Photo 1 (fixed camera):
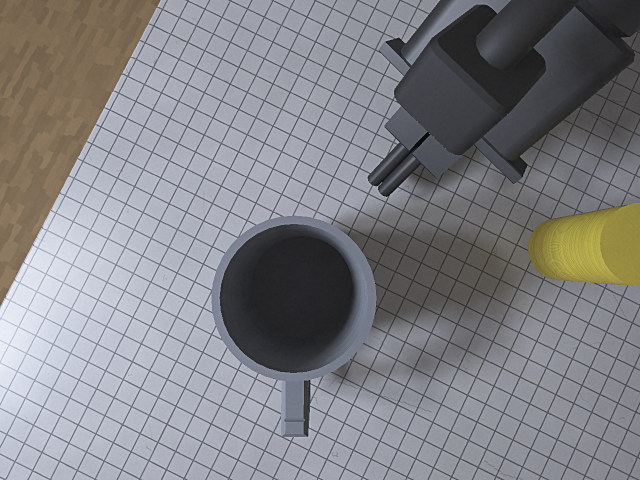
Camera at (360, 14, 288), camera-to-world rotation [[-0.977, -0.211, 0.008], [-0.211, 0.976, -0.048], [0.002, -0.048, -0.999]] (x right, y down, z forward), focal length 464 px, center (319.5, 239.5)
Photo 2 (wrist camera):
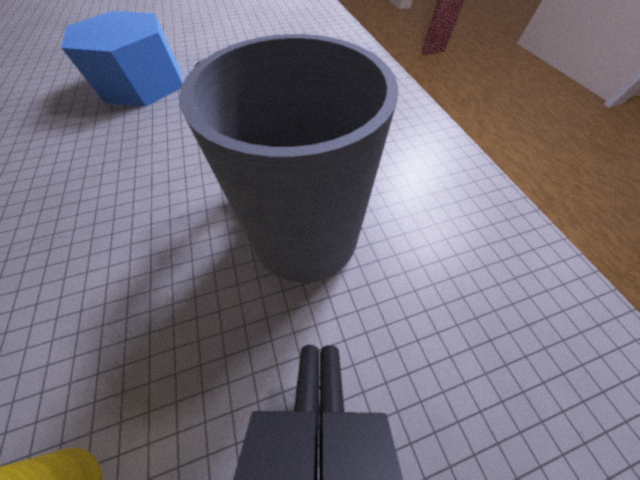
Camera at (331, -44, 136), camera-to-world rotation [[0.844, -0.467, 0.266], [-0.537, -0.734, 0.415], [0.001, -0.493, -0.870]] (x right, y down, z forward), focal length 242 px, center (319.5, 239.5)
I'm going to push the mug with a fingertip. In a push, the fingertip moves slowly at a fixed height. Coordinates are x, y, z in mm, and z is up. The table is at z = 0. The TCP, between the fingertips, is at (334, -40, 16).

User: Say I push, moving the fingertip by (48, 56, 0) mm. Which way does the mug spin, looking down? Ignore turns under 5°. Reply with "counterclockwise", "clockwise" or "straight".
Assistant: counterclockwise

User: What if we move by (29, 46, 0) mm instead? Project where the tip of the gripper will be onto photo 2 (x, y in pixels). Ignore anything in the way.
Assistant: (319, 253)

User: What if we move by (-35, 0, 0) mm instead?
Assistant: (246, 417)

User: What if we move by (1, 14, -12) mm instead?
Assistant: (306, 337)

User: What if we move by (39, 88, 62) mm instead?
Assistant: (285, 98)
